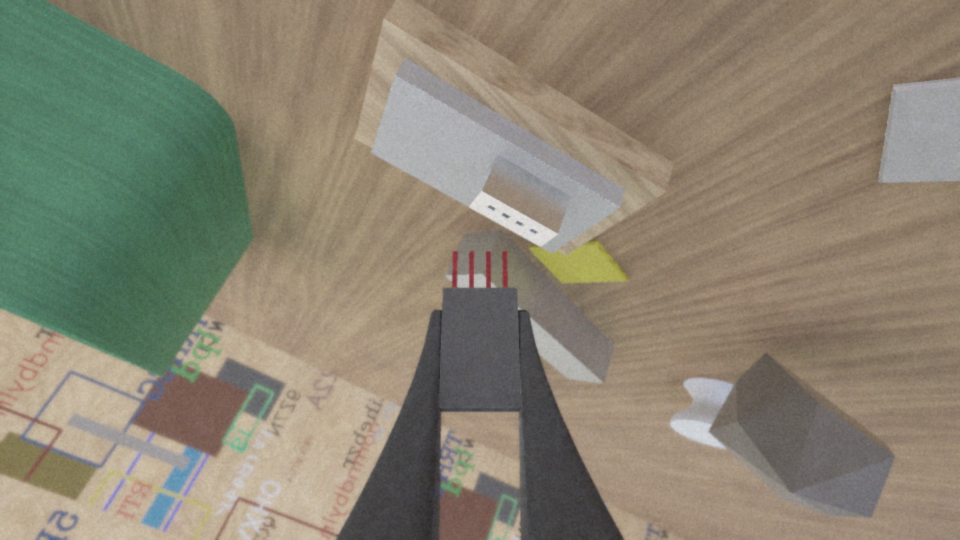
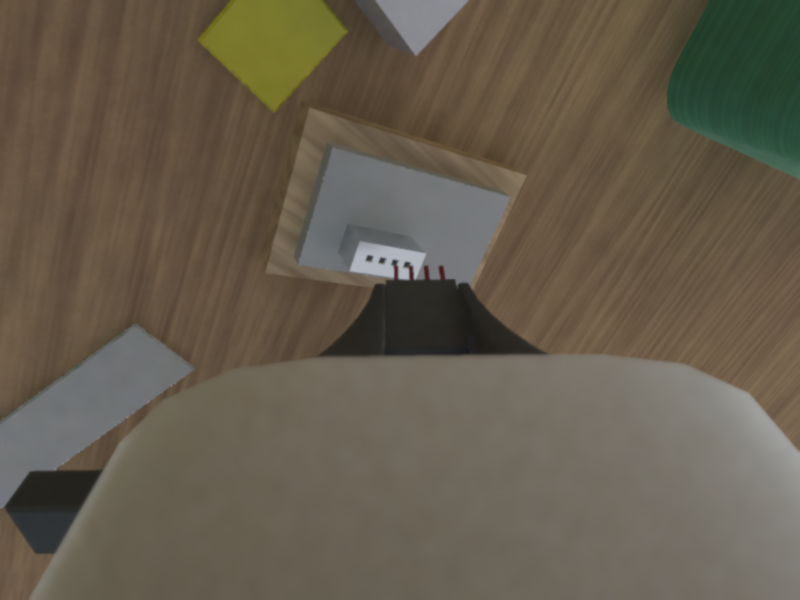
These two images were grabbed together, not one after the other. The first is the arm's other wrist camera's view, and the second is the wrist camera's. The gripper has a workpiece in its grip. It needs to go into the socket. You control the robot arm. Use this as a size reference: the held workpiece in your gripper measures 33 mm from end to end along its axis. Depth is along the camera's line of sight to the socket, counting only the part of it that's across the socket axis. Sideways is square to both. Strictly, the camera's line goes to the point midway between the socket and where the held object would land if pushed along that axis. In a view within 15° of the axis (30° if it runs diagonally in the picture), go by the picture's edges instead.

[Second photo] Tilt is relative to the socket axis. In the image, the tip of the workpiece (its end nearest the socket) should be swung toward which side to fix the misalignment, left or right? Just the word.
left
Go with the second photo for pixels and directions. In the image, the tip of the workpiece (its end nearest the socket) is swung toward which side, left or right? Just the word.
right
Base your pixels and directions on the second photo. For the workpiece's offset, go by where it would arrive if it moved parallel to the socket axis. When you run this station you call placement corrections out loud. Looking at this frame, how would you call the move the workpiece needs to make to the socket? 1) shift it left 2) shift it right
1
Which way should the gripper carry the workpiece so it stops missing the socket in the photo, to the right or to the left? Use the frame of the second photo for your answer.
It should carry it to the left.
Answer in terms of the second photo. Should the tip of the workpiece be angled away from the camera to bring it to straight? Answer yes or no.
no
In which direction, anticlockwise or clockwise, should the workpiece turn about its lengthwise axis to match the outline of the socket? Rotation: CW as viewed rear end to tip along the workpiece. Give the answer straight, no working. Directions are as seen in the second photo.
Clockwise
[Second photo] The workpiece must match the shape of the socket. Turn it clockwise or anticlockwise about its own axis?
Clockwise
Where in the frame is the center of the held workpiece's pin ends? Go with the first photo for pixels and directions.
(479, 251)
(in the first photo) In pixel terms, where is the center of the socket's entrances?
(512, 220)
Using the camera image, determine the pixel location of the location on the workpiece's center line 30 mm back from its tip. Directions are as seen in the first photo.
(479, 394)
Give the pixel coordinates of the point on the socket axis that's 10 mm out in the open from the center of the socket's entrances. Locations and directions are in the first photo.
(496, 258)
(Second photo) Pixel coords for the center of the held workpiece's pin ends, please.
(418, 267)
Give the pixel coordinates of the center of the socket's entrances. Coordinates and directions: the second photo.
(388, 262)
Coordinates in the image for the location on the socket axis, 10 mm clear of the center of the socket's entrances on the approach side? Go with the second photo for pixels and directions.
(403, 282)
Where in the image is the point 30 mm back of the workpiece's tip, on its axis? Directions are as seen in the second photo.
(425, 347)
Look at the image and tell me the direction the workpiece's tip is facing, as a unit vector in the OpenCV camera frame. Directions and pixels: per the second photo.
[-0.01, -0.54, 0.84]
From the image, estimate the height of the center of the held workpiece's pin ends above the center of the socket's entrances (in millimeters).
8.6 mm
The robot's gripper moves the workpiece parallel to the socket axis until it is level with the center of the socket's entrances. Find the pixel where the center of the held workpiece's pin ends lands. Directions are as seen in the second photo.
(404, 250)
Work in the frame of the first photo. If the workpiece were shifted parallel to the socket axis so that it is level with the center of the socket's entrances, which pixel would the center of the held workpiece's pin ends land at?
(493, 219)
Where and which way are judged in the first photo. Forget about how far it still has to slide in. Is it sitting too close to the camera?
No
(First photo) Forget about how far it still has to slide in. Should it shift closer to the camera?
Yes
